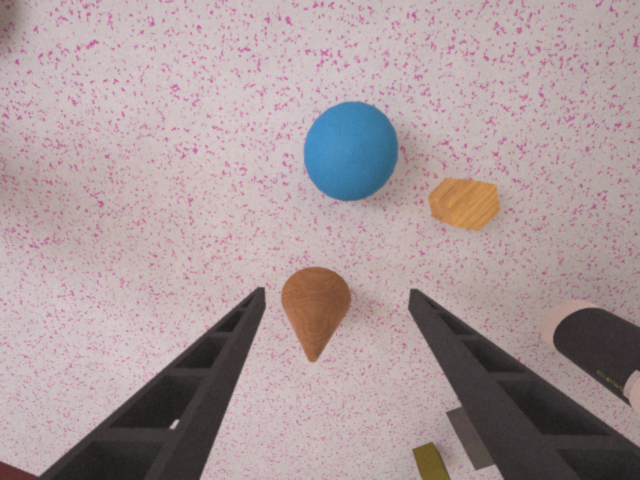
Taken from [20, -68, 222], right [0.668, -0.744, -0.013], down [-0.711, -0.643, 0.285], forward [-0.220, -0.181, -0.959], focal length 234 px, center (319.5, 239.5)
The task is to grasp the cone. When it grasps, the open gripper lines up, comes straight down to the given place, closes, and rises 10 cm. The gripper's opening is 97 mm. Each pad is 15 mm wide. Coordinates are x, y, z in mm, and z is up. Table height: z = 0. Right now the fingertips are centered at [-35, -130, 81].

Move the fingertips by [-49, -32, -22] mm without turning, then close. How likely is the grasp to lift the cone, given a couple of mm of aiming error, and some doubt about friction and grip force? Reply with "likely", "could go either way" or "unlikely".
likely

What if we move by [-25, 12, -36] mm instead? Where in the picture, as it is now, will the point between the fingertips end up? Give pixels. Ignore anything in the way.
[303, 286]

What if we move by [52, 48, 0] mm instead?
[338, 192]

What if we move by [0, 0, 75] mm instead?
[348, 403]

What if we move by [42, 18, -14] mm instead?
[358, 230]

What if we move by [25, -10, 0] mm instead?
[373, 282]

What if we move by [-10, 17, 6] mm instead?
[308, 297]

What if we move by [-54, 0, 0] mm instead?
[285, 347]

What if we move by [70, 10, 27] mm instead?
[422, 221]
